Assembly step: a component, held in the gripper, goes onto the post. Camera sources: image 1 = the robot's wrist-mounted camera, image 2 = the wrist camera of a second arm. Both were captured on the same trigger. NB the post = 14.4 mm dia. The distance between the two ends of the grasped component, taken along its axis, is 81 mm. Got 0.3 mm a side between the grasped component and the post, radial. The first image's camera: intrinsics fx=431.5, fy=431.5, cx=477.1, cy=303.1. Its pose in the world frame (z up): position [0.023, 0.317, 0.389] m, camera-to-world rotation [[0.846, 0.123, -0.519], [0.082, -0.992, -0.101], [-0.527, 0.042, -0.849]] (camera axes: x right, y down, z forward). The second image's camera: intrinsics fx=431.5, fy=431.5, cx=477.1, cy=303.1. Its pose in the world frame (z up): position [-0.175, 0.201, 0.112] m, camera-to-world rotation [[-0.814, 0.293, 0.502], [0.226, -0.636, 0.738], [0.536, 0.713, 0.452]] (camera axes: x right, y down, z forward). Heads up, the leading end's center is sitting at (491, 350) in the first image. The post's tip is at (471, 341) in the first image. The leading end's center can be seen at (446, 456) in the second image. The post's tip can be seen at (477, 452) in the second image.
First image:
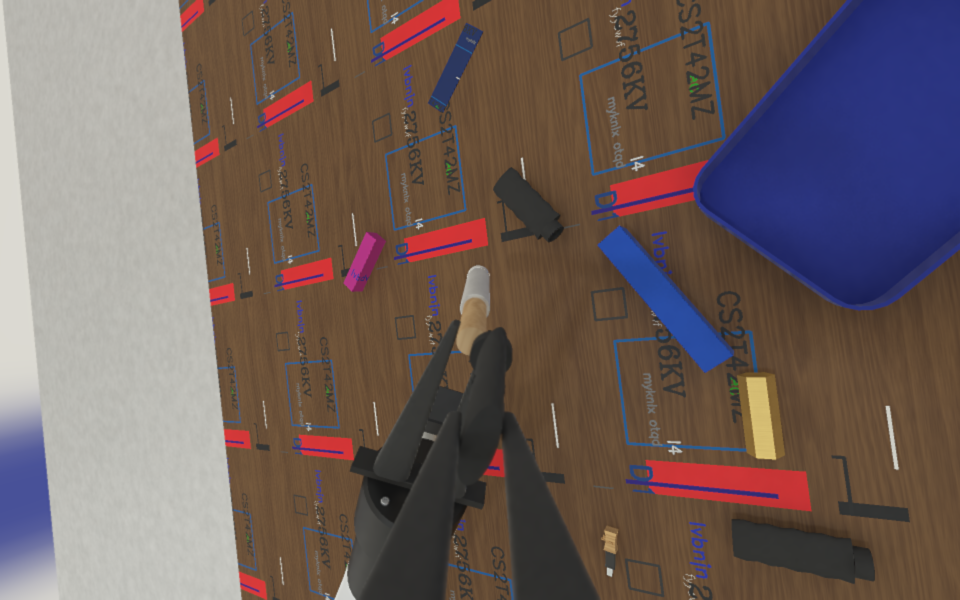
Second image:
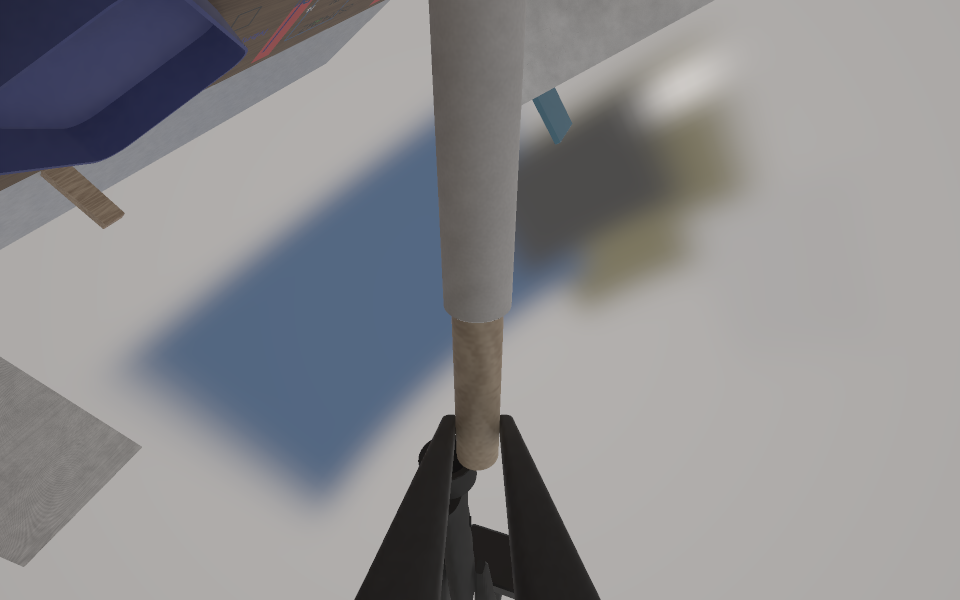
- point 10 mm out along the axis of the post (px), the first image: (470, 348)
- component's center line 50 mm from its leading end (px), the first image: (485, 398)
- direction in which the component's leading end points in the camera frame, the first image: [0.08, -0.25, 0.96]
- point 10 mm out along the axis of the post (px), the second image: (477, 471)
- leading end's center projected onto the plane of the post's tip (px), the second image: (446, 454)
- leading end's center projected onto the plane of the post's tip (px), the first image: (491, 349)
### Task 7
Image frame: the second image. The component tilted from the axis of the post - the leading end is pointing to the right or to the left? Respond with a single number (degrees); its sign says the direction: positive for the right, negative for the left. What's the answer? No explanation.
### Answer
-3
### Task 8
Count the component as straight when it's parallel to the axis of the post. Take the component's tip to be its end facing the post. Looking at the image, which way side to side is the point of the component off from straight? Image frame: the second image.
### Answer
Left
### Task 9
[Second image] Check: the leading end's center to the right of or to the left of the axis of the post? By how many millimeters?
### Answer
left, 11 mm
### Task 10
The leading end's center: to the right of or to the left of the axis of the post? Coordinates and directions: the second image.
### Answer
left
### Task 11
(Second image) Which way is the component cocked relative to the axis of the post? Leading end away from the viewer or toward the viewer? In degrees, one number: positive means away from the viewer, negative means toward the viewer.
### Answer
1
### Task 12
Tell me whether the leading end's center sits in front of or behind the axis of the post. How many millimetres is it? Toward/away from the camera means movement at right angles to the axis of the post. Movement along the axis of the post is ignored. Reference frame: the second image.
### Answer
0 mm
